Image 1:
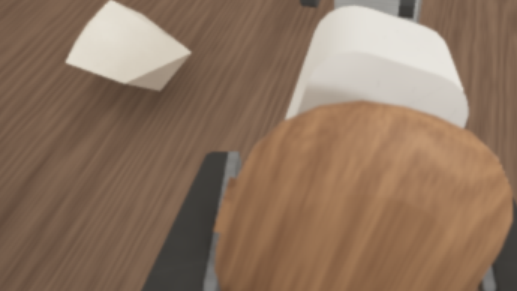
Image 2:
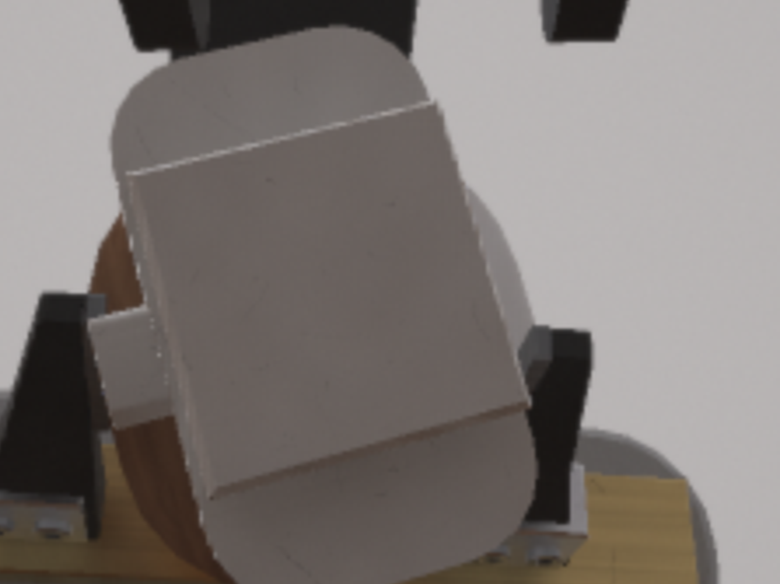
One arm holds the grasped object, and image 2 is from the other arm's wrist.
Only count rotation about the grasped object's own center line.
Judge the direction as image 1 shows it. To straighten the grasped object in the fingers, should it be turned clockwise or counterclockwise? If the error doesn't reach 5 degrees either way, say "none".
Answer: counterclockwise
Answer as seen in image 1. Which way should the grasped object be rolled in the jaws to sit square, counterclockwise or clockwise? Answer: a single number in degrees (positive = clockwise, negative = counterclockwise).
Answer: -19
